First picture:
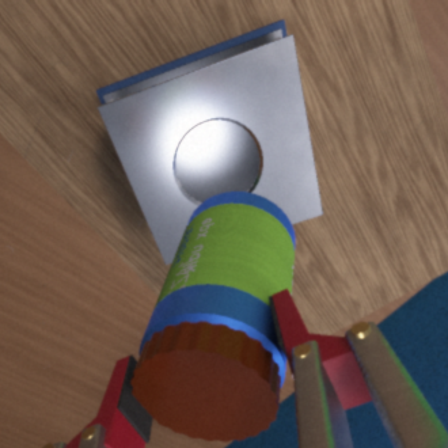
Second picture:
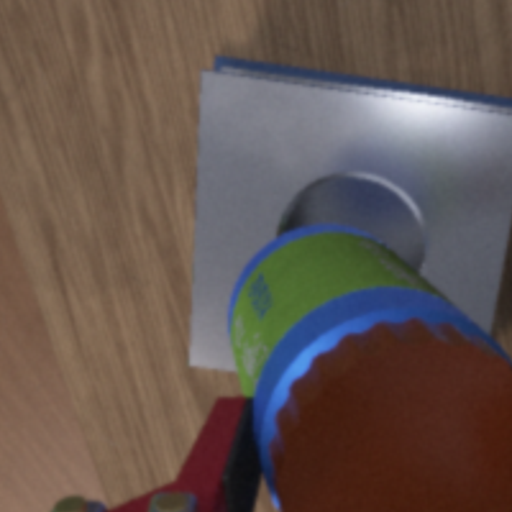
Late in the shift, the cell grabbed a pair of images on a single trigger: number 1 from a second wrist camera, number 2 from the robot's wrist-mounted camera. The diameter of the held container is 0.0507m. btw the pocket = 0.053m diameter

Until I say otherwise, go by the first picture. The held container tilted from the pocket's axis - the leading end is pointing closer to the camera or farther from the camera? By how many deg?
closer, 2°

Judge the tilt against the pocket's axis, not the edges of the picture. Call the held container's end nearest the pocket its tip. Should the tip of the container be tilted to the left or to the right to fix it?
The tip should be tilted to the left.

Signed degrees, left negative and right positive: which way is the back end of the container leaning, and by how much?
-16°

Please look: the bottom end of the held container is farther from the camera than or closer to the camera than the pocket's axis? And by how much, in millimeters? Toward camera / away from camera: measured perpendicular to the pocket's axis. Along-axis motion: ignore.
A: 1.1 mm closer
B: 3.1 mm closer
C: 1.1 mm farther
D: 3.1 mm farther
D

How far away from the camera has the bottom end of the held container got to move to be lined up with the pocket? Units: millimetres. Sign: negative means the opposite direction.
-3.1
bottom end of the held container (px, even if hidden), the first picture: (240, 239)
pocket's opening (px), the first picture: (218, 166)
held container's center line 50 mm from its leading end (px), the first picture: (223, 311)
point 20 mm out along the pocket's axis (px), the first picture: (221, 177)
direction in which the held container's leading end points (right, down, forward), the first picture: [0.18, -0.69, 0.70]
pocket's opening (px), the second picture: (352, 251)
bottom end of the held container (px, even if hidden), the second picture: (324, 318)
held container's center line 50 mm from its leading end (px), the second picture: (365, 385)
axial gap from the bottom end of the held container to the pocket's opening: 93.7 mm
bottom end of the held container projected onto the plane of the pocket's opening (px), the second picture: (353, 243)
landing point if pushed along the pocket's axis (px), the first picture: (219, 171)
